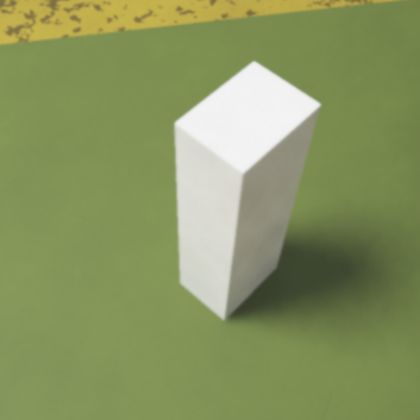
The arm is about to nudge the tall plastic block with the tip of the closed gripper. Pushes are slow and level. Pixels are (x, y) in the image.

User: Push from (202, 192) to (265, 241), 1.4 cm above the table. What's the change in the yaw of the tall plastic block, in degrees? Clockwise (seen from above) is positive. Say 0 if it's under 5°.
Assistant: 55
